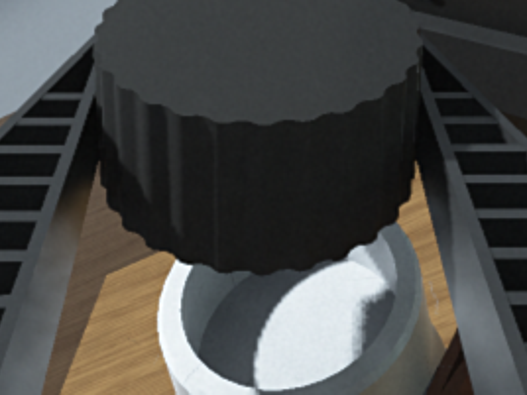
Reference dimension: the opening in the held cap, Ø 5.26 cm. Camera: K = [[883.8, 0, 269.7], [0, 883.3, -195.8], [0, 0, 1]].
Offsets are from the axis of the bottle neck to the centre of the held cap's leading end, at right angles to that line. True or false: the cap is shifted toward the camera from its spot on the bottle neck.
False
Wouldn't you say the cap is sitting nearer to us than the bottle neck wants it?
No
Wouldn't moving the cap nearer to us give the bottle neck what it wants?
Yes
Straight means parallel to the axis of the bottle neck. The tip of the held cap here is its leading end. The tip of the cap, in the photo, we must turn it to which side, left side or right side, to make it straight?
right
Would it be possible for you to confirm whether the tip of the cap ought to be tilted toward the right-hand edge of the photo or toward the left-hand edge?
It ought to be tilted toward the right-hand edge.
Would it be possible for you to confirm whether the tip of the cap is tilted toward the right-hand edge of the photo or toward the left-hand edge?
It is tilted toward the left-hand edge.
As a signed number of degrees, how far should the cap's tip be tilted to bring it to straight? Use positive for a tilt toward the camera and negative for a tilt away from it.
-2.1°
